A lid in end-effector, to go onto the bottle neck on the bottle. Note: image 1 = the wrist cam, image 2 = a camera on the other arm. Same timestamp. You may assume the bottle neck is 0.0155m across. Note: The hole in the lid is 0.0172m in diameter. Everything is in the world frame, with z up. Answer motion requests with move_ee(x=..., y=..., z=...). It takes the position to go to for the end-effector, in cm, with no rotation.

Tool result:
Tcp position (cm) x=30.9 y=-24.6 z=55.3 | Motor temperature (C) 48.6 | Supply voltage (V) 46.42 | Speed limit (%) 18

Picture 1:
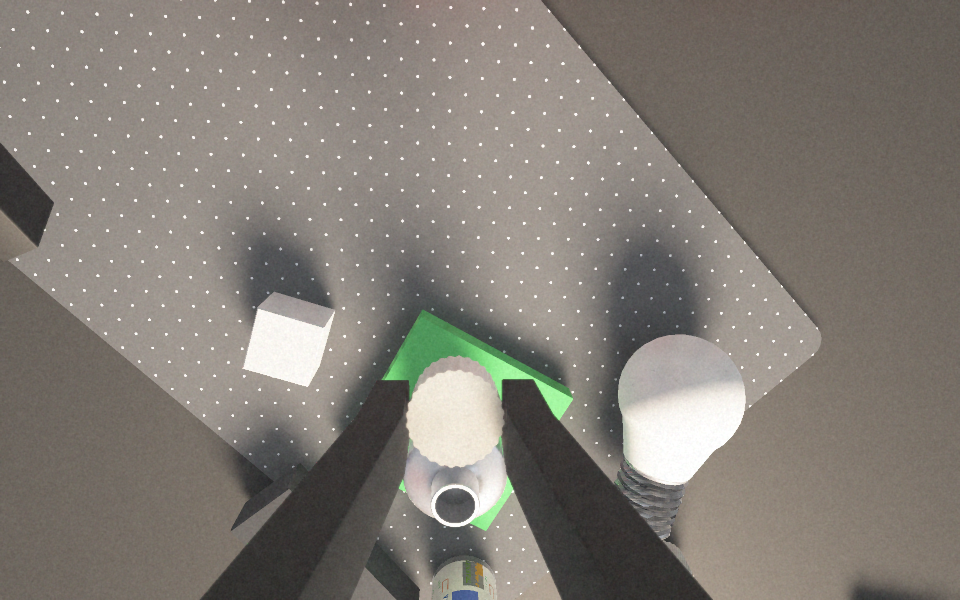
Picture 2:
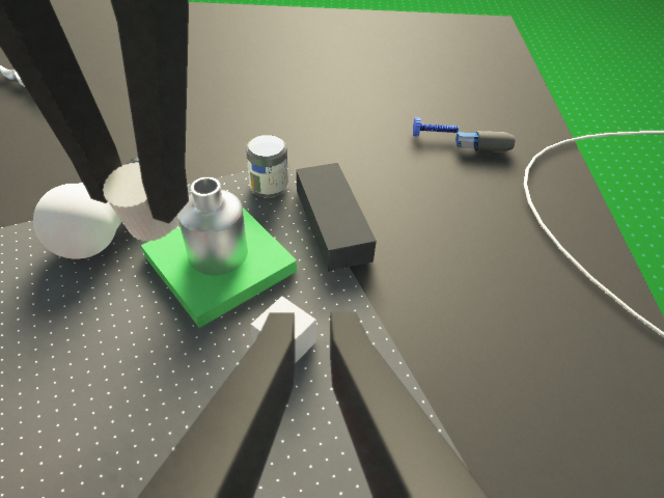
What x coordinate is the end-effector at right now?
30.9 cm

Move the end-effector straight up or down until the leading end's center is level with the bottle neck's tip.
move_ee(x=30.9, y=-24.6, z=54.0)
